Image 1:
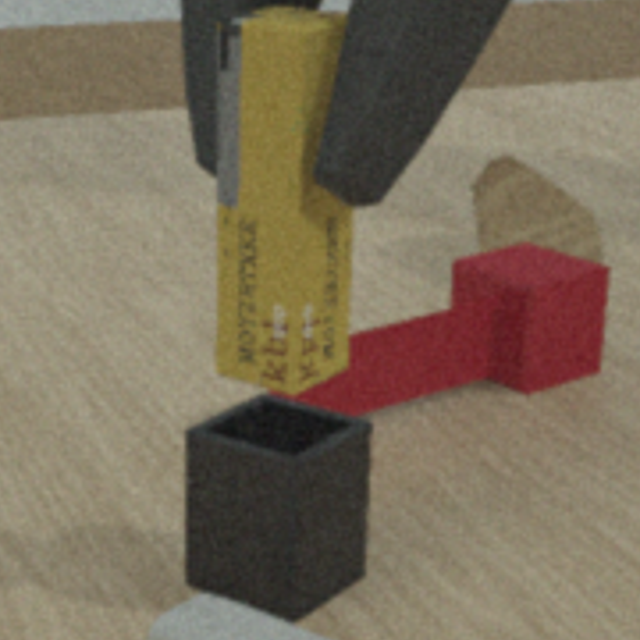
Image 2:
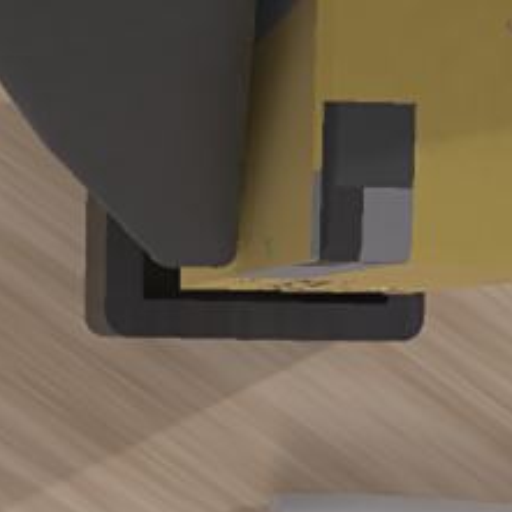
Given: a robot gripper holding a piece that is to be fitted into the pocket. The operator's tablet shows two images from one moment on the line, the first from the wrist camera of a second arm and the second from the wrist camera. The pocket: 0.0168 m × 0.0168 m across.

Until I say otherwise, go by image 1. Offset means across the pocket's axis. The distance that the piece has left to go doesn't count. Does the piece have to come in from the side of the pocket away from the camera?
No
